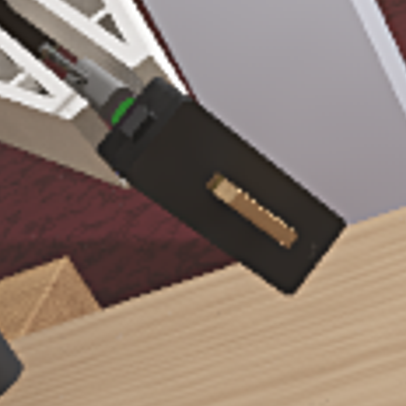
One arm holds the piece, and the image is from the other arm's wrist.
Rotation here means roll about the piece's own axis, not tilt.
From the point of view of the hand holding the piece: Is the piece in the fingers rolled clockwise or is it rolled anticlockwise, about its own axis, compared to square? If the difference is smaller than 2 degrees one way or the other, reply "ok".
clockwise
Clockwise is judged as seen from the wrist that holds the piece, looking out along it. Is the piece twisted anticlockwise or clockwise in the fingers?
clockwise
